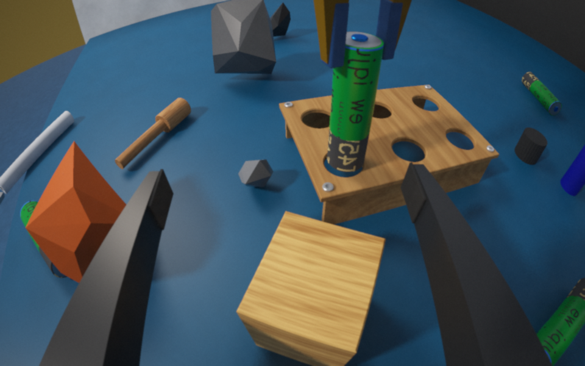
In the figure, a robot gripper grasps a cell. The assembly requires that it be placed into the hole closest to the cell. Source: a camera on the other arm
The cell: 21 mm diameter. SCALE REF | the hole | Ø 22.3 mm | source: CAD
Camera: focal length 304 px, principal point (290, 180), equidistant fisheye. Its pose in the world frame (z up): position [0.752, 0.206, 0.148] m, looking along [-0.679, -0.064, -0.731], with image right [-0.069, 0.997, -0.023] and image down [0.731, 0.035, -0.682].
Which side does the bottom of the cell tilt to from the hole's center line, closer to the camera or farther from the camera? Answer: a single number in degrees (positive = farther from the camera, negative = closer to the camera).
0

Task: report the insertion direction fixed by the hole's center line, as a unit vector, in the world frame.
[0.00, 0.00, -1.00]

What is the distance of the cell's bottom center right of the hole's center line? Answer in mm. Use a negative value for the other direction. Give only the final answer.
0.8

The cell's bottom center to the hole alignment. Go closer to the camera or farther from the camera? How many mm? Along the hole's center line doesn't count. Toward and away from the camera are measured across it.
Closer, 0.4 mm

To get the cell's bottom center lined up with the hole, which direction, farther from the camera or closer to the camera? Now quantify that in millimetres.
Closer, 0.4 mm

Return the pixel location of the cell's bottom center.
(345, 159)

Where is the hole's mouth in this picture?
(343, 162)

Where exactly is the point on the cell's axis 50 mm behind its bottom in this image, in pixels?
(355, 79)

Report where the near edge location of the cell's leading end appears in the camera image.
(343, 172)

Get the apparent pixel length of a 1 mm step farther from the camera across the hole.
1.2

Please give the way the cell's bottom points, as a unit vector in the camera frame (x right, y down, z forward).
[0.02, 0.68, 0.73]

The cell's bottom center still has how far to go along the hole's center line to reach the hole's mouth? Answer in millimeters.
2.1 mm

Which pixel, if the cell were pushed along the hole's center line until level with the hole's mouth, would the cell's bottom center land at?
(345, 161)

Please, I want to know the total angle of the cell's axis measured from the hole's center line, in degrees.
0 deg
